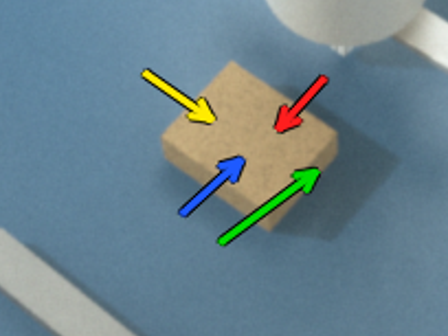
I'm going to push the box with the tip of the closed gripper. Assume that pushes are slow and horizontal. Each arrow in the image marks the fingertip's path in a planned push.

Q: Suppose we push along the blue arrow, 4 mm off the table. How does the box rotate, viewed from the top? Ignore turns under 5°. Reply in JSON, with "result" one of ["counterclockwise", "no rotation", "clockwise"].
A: {"result": "no rotation"}
